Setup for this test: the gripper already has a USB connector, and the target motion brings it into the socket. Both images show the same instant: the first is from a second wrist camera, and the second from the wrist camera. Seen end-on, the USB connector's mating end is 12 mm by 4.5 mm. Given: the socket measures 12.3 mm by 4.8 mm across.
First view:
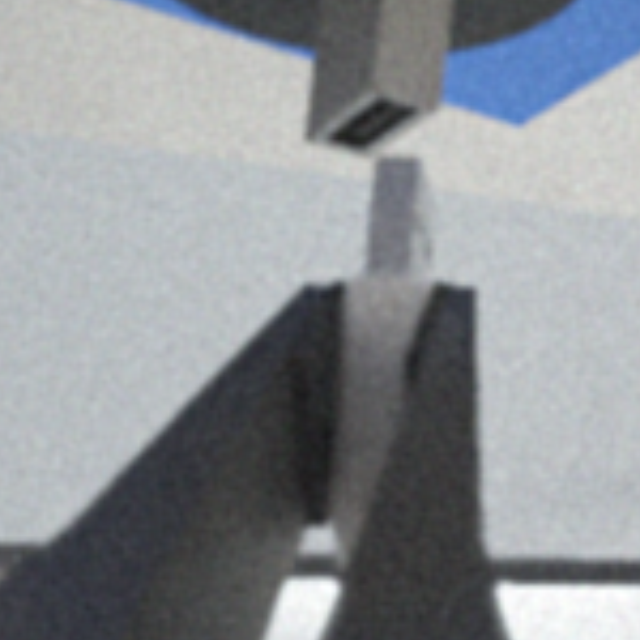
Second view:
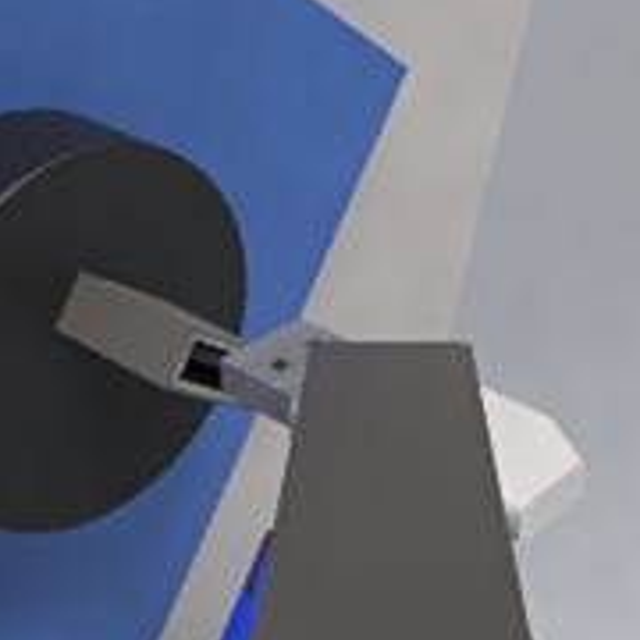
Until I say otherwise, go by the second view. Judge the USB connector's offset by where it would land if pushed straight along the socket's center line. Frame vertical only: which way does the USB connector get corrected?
Toward the bottom

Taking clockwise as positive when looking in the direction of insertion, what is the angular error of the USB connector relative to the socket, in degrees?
-37°

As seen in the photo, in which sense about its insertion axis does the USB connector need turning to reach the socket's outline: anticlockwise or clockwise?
clockwise

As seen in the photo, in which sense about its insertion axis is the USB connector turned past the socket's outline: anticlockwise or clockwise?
anticlockwise

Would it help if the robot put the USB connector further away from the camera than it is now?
Yes
